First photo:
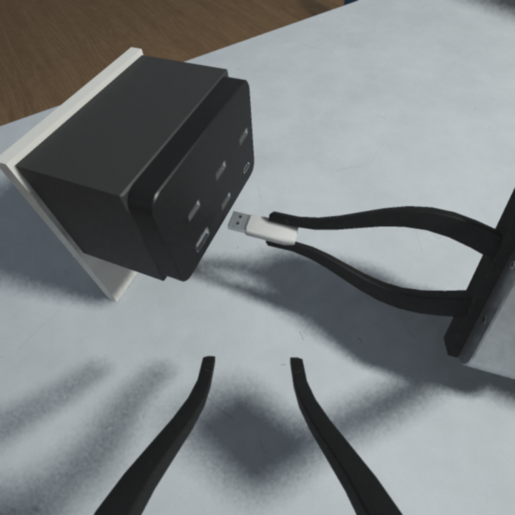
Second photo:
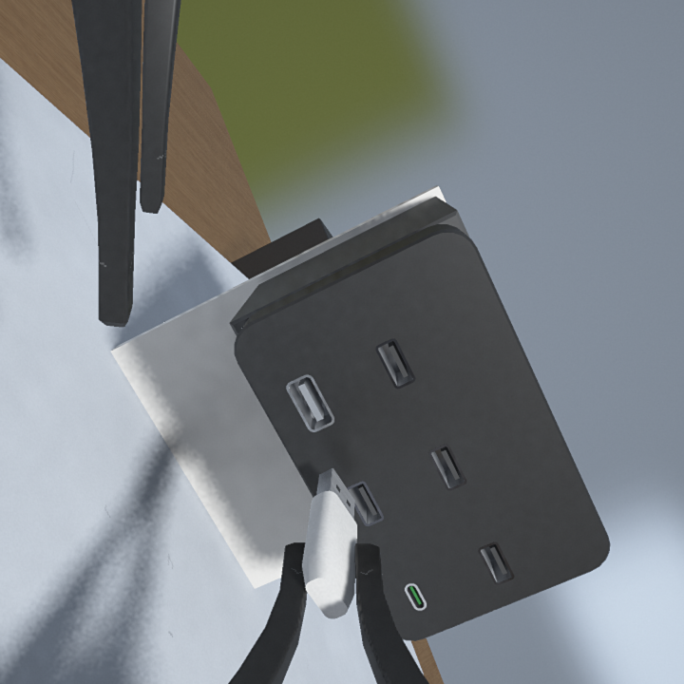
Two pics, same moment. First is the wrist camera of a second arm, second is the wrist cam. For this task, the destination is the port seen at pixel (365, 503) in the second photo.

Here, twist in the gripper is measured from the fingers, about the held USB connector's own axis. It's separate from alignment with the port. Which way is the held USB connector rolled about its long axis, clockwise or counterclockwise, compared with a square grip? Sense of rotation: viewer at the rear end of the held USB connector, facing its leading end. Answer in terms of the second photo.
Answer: counterclockwise
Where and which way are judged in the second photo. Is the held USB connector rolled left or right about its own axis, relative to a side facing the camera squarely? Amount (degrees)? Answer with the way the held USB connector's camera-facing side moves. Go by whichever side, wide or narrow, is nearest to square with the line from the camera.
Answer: left, 35.2°
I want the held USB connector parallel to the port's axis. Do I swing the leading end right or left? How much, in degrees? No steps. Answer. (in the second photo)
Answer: left, 0.9°
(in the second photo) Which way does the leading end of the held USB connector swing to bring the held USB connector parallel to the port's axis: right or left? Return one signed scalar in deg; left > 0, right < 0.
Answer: 0.9
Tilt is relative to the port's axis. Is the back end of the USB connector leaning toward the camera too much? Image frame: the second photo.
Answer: No
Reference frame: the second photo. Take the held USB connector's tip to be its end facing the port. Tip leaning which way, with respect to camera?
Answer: Toward the camera.
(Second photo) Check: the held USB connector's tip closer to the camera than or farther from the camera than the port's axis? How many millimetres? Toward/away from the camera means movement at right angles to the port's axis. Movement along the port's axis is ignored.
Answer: closer, 9 mm
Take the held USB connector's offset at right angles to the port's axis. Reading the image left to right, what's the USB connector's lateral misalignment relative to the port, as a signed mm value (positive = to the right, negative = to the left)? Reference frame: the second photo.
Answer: -8 mm
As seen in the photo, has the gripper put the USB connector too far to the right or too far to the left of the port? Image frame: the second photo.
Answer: It has put it too far to the left.
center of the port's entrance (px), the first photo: (226, 201)
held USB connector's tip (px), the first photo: (230, 219)
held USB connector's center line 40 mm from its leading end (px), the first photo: (291, 235)
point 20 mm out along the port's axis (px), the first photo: (254, 208)
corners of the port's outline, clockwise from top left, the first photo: (229, 192), (230, 197), (222, 210), (221, 204)
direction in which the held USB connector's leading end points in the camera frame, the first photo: [-0.96, -0.25, 0.15]
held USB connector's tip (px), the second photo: (337, 487)
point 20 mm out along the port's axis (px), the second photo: (365, 541)
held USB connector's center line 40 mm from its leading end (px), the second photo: (327, 588)
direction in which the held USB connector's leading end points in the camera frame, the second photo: [0.05, -0.37, 0.93]
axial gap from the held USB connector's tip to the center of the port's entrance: 8 mm
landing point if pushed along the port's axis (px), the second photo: (338, 473)
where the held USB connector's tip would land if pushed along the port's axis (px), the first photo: (218, 216)
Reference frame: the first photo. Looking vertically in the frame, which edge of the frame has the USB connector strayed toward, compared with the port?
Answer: The bottom edge
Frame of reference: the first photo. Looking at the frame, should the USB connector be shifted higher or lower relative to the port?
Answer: Higher
